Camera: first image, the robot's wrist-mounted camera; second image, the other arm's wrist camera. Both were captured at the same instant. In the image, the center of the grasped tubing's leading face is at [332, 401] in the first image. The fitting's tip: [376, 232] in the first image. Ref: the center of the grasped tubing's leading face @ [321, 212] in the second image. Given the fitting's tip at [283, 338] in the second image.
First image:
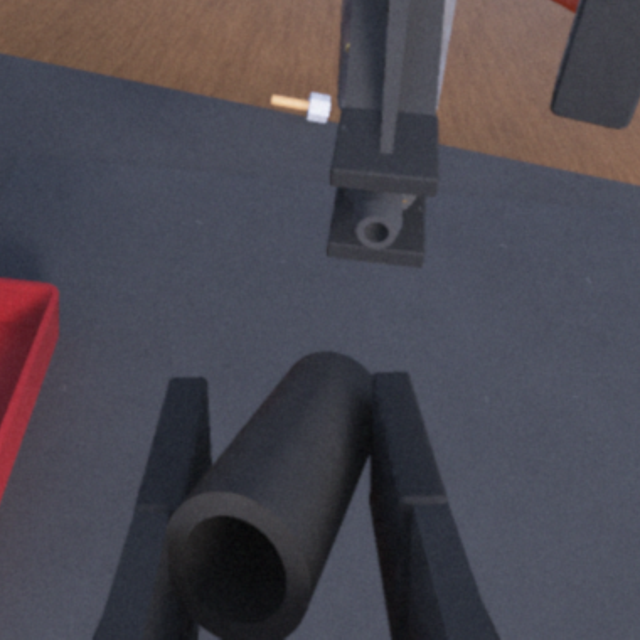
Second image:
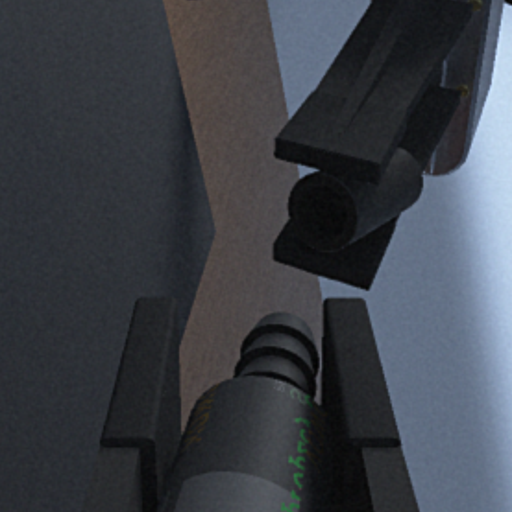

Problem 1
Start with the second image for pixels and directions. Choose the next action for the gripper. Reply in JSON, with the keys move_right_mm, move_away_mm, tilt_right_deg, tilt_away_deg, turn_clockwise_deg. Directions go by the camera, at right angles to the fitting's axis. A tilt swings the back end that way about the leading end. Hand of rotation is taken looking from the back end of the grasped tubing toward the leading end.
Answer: {"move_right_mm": -2.5, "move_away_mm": -4.8, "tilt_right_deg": -24, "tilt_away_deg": -8, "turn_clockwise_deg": 0}
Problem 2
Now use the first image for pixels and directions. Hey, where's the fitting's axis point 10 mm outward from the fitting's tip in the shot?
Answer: [374, 259]
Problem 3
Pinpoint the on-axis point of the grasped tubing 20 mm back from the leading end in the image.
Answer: [294, 465]
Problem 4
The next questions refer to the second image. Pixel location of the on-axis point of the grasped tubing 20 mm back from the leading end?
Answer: [358, 194]
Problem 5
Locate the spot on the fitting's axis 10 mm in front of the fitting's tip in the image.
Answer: [291, 300]
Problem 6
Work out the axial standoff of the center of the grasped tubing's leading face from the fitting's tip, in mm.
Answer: 51.1 mm
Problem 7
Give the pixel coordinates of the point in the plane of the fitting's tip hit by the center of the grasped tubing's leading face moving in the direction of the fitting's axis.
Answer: [294, 367]
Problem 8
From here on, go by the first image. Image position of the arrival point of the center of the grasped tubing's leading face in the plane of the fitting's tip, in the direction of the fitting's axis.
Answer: [355, 224]
